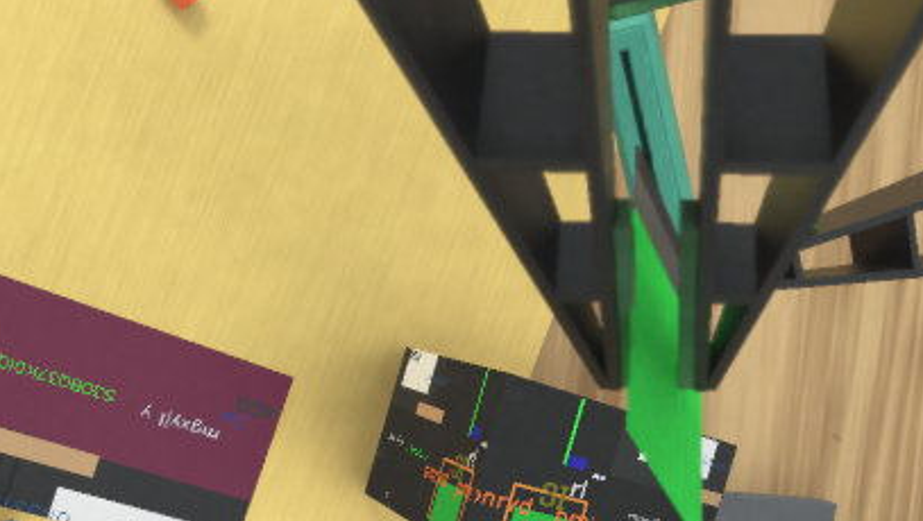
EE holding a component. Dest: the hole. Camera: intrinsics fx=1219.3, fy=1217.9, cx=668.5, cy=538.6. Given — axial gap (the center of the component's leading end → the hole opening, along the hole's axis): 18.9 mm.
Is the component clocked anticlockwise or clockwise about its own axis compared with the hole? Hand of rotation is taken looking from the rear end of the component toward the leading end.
Anticlockwise

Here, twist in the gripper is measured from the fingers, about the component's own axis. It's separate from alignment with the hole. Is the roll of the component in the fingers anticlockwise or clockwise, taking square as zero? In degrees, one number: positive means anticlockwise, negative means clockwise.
17

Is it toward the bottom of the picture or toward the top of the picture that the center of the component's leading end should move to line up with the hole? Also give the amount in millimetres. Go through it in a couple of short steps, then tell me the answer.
Leading end at [671, 224], hole at [647, 159]
Gap along the axis ≈ 18.9 mm
Pushed straight in, it lands at [673, 199]
Its miss has a component of 39.7 px toward the bottom of the picture
Scale that way ≈ 7.21 px/mm
Offset = 39.7 / 7.21 = 5.5 mm
Answer: Up, 5.5 mm

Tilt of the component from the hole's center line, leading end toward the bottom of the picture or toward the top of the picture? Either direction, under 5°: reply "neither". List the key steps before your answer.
Leading end at [671, 224]
30 mm back along its center line: [668, 419]
If it were straight, that would be at [667, 276]
The difference has a component of 158.5 px toward the bottom of the picture
At about 8.6 px/mm, that's 158.5 / 8.6 = 18.4 mm
Its rear end leans asin(18.4 / 30) = 38° that way, so its leading end points toward the top of the picture
Answer: Up

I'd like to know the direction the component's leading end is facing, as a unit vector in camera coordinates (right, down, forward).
[0.01, -0.89, 0.46]
